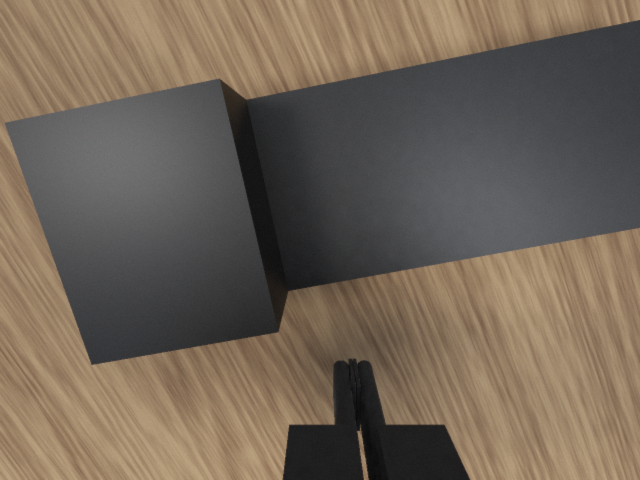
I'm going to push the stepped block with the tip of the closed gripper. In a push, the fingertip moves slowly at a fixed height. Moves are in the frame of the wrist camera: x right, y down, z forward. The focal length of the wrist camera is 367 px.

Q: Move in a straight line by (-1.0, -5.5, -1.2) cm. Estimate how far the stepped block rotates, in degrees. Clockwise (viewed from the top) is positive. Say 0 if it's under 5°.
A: 0

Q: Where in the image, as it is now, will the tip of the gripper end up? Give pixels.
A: (321, 208)

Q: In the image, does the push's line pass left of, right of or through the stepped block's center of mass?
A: Through it

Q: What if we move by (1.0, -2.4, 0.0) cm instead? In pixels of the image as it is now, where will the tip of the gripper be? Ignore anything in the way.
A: (382, 305)

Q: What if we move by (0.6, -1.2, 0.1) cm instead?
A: (369, 340)
